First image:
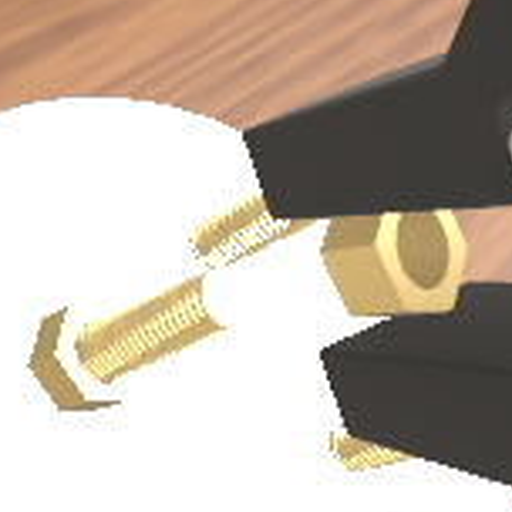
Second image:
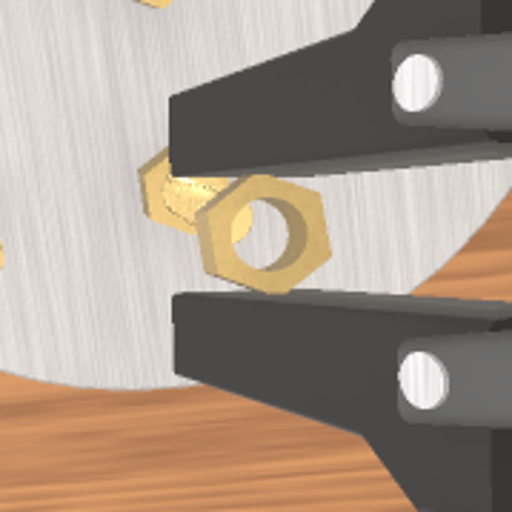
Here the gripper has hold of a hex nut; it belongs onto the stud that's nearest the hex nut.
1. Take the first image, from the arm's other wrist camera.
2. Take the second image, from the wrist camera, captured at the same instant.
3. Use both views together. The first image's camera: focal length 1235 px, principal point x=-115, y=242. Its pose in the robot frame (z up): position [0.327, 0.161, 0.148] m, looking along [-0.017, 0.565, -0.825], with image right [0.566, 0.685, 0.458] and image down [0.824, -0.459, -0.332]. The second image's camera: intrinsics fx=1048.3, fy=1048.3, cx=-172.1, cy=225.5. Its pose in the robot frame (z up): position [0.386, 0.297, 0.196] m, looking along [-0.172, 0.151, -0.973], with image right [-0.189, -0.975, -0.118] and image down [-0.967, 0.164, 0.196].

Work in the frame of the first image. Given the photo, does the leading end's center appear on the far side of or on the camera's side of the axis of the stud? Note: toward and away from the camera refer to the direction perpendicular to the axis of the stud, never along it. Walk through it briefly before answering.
The first image: leading end at x=363, y=255, stud at x=226, y=298
The second image: leading end at x=251, y=234, stud at x=225, y=219
Let g be the gap along the axis, d the offset away from the first image's camera, and s the offset downward in the first image
s ≈ 1.5 mm
In the first image it looks 14.3 mm out along the axis: 0.73 g + 0.69 d = 14.3
In the second image it looks 3.5 mm out along the axis: 0.3 g - 0.8 d - 0.52 s = 3.5
Solving: g = 18.2 mm, d = 1.5 mm
Answer: far side
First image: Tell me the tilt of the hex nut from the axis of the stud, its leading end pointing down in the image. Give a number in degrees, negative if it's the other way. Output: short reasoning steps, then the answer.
Leading end at x=363, y=255
10 mm back along its center line: x=452, y=242
If it were straight, that would be at x=444, y=221
The difference has a component of 21.9 px down in the image
At about 10.56 px/mm, that's 21.9 / 10.56 = 2.1 mm
Its rear end leans asin(2.1 / 10) = 12° that way, so its leading end points up in the image
Answer: -12
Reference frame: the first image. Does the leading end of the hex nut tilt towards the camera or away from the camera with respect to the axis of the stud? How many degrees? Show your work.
If it were straight, the hex nut would be seen about 53° from end-on
It's seen about 54° from end-on
Its rear end leans 54 - 53 = 1° away from the camera, so its leading end points towards the camera
Answer: 1° towards
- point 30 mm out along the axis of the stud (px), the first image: x=443, y=204
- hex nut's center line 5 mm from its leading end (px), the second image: x=264, y=234
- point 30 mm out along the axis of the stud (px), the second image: x=292, y=270
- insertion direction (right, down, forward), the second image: [0.12, -0.20, 0.97]
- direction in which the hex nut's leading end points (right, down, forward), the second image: [0.11, 0.01, 0.99]
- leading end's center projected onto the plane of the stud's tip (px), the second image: x=215, y=207
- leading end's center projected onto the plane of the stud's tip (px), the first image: x=240, y=306
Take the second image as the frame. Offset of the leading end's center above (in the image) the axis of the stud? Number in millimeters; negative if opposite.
1.6
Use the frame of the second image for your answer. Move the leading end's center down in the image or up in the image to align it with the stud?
down
